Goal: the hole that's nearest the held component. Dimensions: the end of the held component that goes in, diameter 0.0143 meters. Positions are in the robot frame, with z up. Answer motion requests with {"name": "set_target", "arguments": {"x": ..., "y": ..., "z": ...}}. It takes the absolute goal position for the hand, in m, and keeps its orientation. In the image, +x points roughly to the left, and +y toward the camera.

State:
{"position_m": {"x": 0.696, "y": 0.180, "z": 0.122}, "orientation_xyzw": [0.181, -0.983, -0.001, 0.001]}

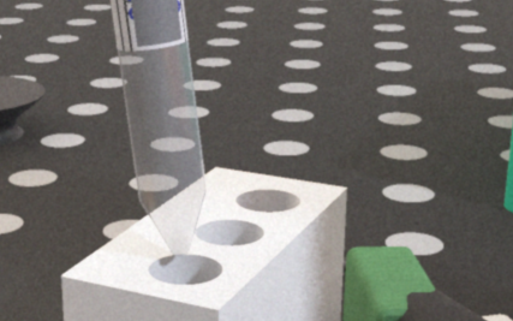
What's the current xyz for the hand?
{"x": 0.696, "y": 0.180, "z": 0.122}

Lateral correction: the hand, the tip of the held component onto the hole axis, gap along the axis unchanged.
{"name": "set_target", "arguments": {"x": 0.695, "y": 0.184, "z": 0.122}}

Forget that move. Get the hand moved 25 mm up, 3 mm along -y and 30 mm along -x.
{"name": "set_target", "arguments": {"x": 0.666, "y": 0.177, "z": 0.147}}
